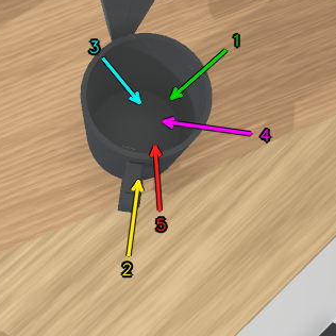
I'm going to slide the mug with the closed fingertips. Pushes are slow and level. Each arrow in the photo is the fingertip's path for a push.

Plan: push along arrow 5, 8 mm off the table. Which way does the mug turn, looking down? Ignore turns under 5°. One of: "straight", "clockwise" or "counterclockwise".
counterclockwise
